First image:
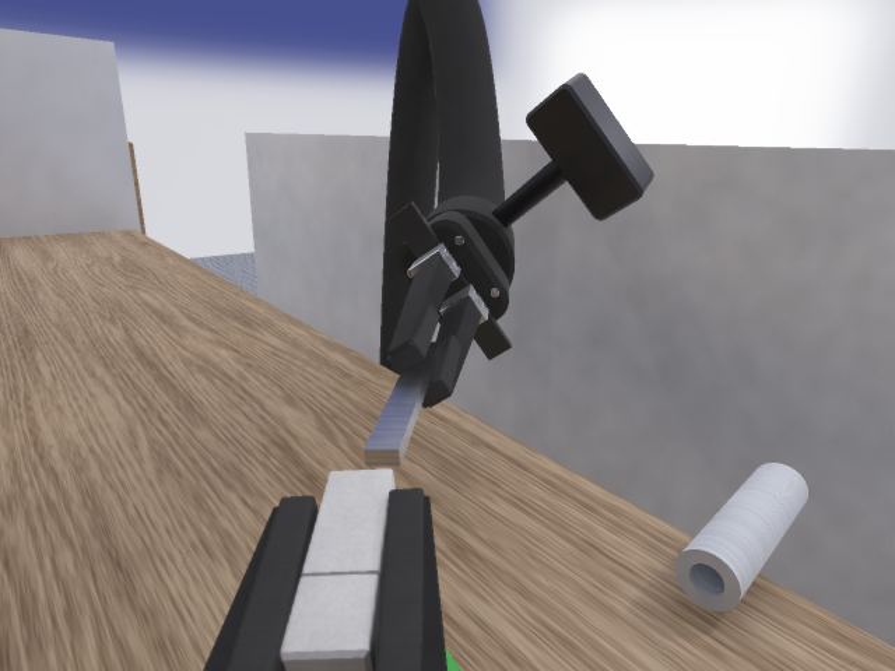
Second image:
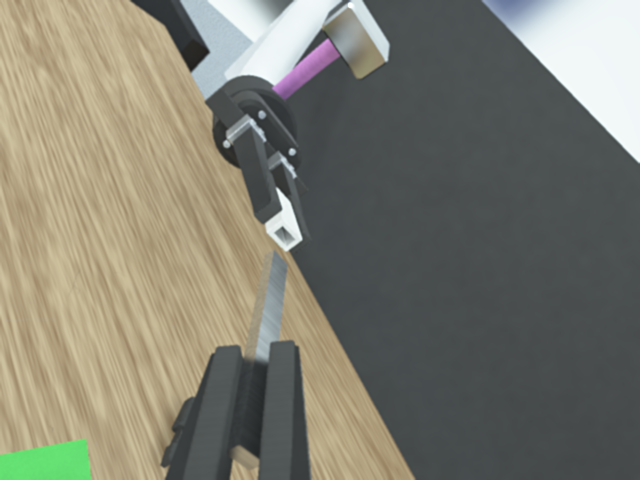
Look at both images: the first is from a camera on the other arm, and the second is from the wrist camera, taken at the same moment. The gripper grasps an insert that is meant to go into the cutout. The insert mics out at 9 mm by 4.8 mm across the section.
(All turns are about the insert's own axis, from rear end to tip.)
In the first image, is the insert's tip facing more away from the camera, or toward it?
Toward

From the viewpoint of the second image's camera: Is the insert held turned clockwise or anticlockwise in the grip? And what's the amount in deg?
Anticlockwise, 31°

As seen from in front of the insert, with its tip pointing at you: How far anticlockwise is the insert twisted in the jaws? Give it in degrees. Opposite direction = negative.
-31

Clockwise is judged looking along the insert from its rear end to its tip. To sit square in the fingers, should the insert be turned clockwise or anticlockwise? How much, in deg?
Clockwise, 31°

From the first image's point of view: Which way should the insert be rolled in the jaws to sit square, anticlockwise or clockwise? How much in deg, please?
Anticlockwise, 31°
